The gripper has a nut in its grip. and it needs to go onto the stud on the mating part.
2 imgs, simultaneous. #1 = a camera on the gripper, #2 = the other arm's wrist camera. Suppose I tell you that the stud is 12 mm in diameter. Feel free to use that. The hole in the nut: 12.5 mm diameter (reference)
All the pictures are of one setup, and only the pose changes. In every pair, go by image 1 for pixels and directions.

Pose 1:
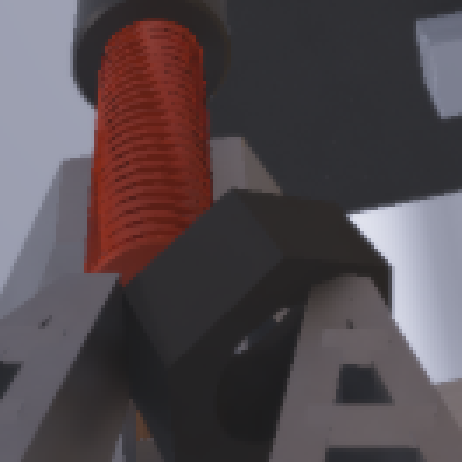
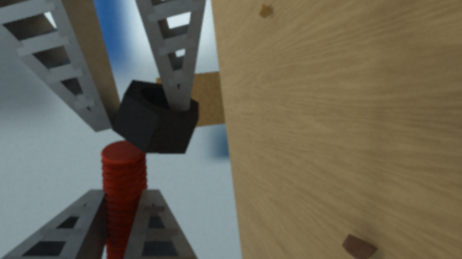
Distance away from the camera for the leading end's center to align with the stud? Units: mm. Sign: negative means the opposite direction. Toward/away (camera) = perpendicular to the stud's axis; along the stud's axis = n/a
2.1
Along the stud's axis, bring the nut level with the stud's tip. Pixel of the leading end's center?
(233,264)
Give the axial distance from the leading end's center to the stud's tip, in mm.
3.8 mm

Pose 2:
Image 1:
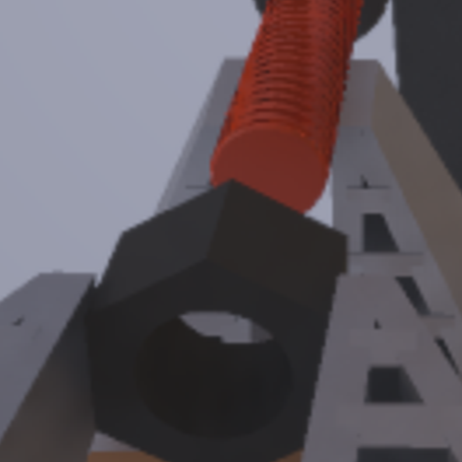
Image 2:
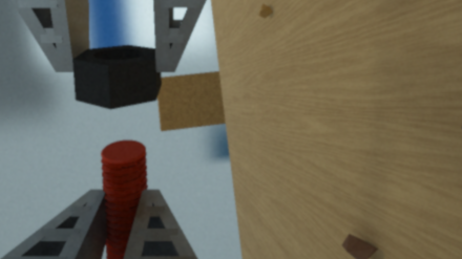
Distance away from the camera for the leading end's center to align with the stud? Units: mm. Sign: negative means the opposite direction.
0.0
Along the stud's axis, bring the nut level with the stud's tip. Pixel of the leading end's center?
(268,176)
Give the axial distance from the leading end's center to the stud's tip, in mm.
15.5 mm

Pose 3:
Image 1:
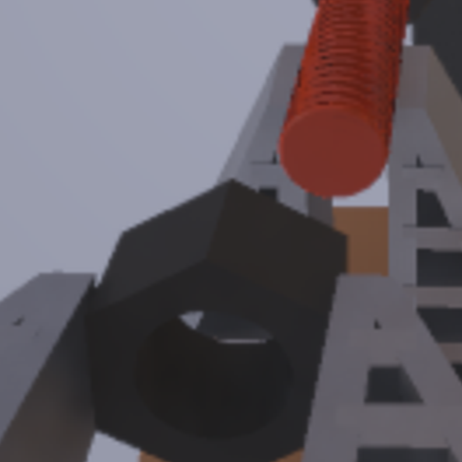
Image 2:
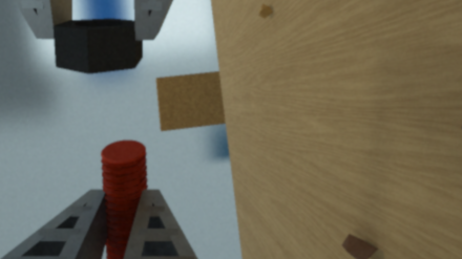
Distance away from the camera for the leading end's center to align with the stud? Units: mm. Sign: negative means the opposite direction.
1.4
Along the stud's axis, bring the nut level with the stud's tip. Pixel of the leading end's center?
(282,131)
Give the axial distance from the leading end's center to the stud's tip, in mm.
22.7 mm

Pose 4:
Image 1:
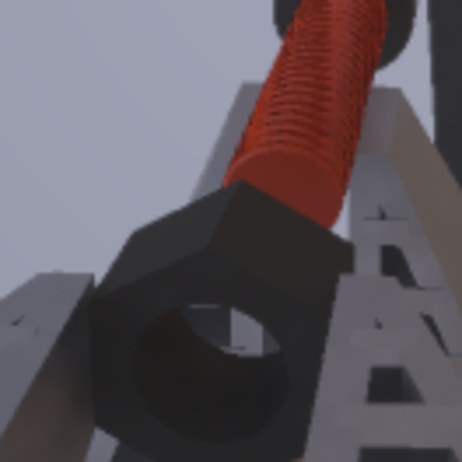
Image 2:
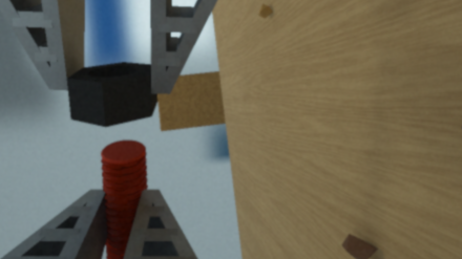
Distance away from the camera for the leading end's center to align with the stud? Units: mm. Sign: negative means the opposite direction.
-1.6
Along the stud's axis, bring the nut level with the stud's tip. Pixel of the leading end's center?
(272,213)
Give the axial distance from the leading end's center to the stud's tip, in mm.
11.4 mm
